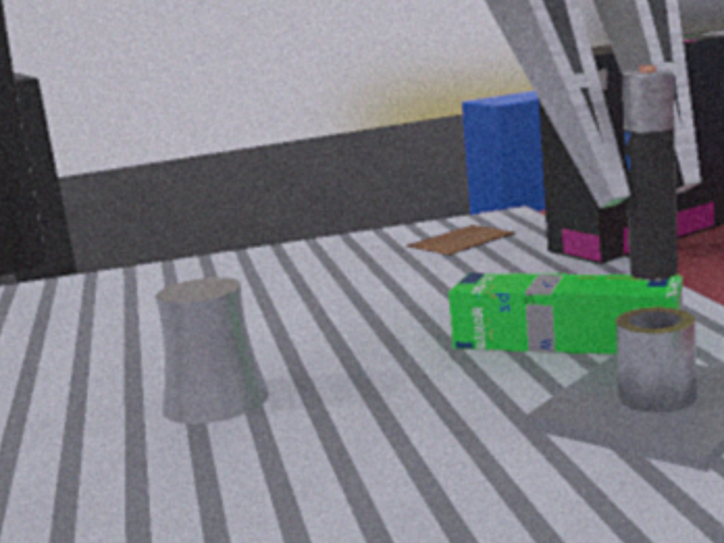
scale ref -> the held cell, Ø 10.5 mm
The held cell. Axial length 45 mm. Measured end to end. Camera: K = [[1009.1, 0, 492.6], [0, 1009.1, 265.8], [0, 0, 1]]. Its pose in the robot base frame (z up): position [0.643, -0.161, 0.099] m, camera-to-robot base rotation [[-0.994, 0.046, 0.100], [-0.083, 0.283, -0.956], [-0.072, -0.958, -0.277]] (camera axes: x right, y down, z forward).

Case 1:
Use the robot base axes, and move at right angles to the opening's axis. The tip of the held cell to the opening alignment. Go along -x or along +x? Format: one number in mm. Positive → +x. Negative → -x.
0.0
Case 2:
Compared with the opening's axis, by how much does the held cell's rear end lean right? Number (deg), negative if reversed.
0
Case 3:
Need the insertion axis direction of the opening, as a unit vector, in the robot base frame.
[0.00, 0.00, -1.00]
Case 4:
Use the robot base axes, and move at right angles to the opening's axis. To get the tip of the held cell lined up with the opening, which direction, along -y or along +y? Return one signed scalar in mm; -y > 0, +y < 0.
0.0
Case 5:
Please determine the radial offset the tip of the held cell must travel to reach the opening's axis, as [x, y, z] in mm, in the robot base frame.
[0.0, 0.0, 0.0]
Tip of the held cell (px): (653, 274)
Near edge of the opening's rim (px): (655, 328)
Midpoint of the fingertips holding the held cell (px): (650, 194)
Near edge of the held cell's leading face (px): (654, 281)
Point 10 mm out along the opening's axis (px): (654, 277)
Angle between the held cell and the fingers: 28°
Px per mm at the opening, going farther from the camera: 1.5
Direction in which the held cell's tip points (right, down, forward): [0.07, 0.96, 0.28]
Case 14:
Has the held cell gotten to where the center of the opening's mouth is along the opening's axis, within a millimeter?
No
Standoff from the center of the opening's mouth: 10.6 mm
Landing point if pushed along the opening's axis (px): (655, 319)
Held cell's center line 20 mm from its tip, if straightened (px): (651, 185)
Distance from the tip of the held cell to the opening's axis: 0.0 mm
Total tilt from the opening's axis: 0°
